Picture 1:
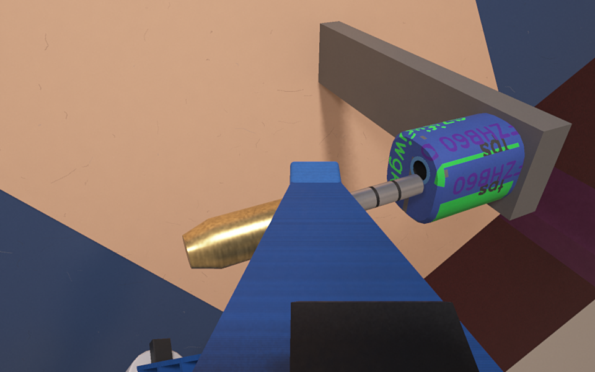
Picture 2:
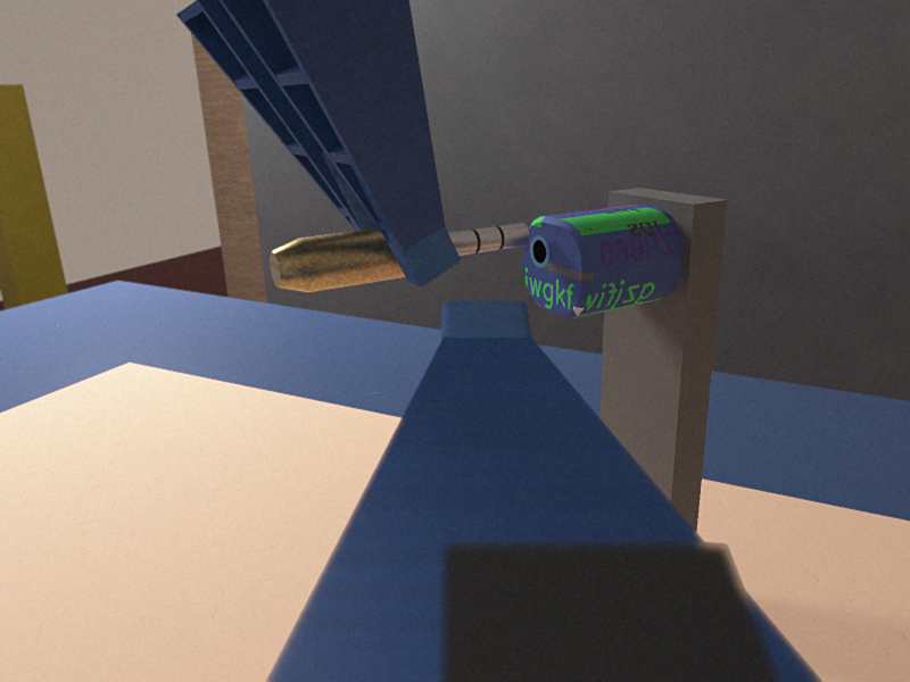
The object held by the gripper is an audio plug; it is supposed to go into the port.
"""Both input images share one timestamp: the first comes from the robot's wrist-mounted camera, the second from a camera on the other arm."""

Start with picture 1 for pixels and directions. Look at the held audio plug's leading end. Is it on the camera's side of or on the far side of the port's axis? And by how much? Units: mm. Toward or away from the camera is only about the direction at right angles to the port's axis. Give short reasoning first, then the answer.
Picture 1: tip at (419,183), port at (419,170)
Picture 2: tip at (525,234), port at (539,251)
Let g be the gap along the axis, d the offset away from picture 1's camera, and s the offset downward in picture 1
s ≈ 3.8 mm
In picture 1 it looks 1.3 mm out along the axis: 0.8 g + 0.6 d - 0.01 s = 1.3
In picture 2 it looks -5.4 mm across the axis (down is positive): 0.9 d - 0.45 s = -5.4
Solving: g = 4.7 mm, d = -4.1 mm
Answer: camera's side, 4.1 mm

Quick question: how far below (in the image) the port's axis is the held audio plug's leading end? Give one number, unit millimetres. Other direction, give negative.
+3.8
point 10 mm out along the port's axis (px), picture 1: (393,177)
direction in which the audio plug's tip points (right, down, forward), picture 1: [0.91, -0.24, 0.34]
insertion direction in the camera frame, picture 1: [0.91, -0.24, 0.34]
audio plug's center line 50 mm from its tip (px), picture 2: (357,257)
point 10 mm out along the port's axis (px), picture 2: (509,256)
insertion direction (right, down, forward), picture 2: [0.88, -0.18, 0.44]
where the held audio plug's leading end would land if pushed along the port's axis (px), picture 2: (539,232)
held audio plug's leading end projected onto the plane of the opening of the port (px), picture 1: (431,179)
